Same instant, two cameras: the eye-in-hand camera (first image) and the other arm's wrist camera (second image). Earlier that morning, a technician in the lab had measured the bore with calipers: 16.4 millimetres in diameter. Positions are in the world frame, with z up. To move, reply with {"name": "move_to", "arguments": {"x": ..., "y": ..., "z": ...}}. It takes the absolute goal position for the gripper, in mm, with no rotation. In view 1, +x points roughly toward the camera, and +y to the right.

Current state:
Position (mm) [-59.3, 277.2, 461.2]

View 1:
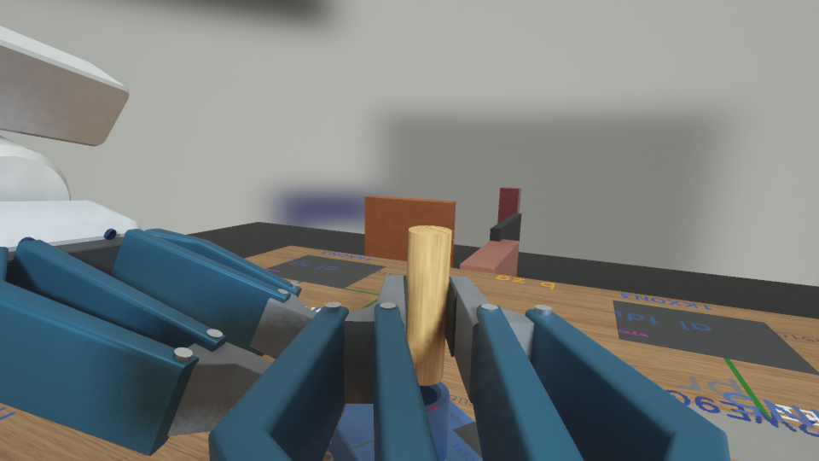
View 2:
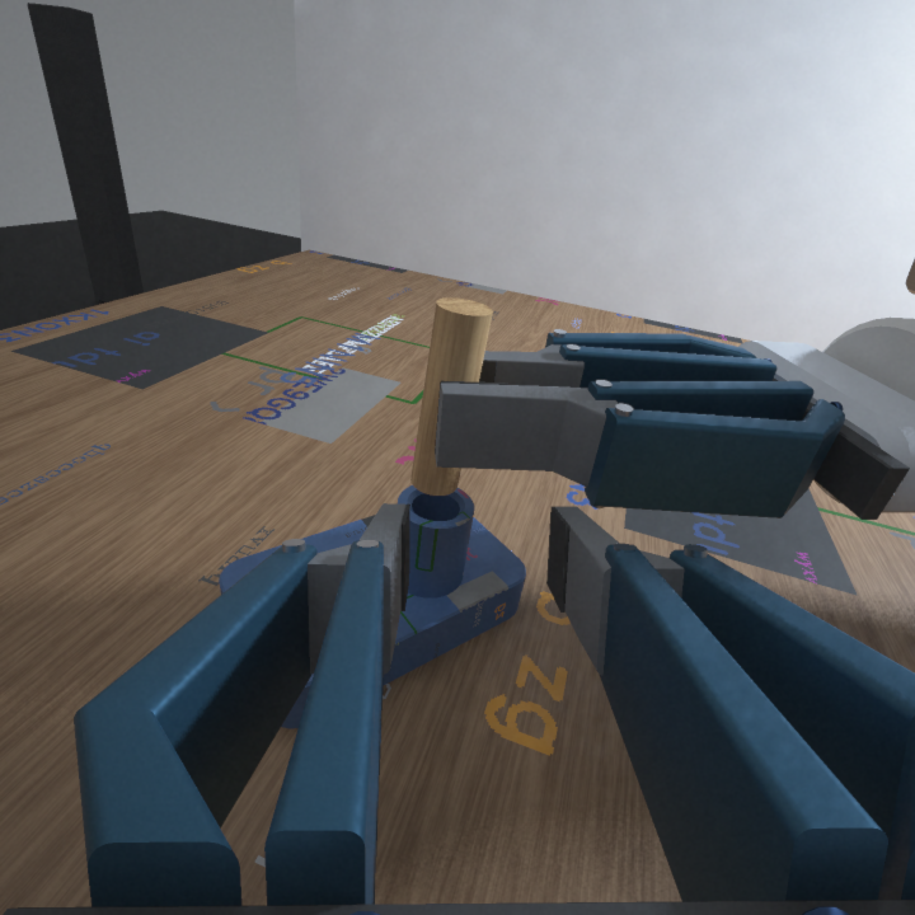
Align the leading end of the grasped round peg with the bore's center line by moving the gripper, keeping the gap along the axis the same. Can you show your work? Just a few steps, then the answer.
Now at [-59.3, 277.2, 461.2]
Move by [1.0, -2.4, 0.0]
x: -59.3 + 1.0 = -58.3
y: 277.2 - 2.4 = 274.8
z: 461.2 + 0.0 = 461.2
Final answer: {"name": "move_to", "arguments": {"x": -58.3, "y": 274.8, "z": 461.2}}
